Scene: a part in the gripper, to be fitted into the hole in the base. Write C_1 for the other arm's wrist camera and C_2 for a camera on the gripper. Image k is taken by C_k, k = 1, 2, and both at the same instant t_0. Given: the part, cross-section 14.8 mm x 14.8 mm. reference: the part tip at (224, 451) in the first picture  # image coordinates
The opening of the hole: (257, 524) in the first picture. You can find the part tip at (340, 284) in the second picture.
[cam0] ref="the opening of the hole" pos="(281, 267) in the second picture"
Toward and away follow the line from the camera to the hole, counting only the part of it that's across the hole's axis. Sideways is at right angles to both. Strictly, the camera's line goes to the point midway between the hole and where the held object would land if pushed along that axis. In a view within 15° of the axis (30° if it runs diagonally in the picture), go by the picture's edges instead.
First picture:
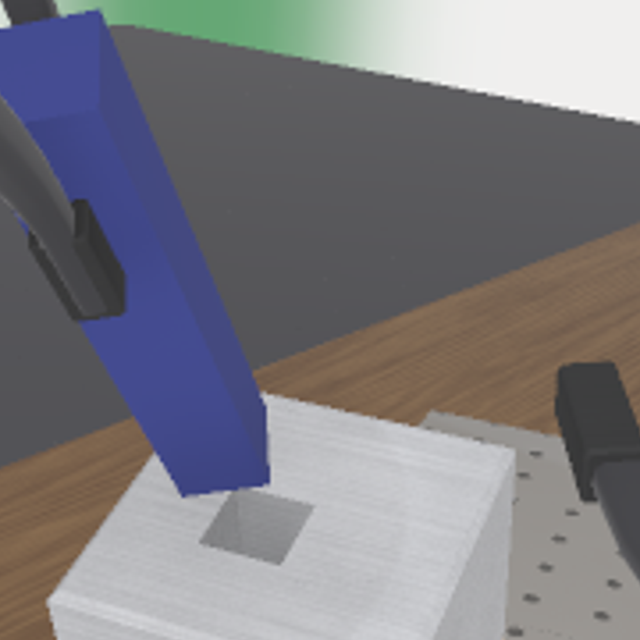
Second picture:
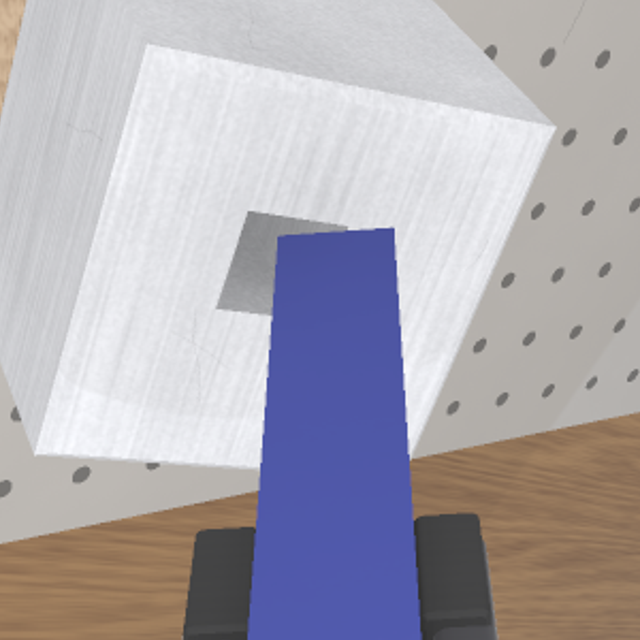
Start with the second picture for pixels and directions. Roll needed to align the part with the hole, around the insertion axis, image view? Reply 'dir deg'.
cw 24

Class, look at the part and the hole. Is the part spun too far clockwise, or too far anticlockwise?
anticlockwise

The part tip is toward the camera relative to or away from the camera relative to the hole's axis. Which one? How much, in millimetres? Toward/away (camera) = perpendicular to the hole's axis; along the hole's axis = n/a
toward, 3 mm

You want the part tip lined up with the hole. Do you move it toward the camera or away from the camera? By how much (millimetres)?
away, 3 mm

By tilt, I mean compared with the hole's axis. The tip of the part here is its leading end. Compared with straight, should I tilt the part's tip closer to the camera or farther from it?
Closer to the camera.

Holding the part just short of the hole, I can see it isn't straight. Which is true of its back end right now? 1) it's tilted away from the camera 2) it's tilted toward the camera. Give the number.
2

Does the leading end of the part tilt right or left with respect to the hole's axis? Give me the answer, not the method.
right

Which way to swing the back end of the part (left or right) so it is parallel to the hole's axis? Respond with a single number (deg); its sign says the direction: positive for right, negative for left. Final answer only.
15

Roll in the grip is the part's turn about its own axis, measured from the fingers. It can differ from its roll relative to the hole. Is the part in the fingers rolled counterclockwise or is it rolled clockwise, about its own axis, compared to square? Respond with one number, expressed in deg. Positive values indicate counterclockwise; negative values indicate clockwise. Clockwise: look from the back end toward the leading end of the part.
0

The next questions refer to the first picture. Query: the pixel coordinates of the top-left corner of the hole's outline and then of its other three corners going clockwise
(235, 485), (315, 505), (280, 565), (198, 543)

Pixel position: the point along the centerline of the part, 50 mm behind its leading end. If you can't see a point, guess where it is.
(139, 279)

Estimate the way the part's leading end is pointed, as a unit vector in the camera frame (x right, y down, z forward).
[0.21, 0.47, 0.86]

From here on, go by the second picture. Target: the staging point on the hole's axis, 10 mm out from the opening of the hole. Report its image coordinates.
(306, 306)

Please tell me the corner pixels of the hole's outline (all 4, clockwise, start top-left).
(248, 210), (348, 226), (313, 320), (215, 309)

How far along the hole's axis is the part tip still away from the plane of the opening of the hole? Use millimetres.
13 mm

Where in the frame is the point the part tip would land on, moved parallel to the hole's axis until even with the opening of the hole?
(305, 232)

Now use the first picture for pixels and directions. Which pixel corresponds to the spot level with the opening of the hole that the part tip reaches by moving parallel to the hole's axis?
(231, 510)

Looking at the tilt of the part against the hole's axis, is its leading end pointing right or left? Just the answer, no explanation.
right
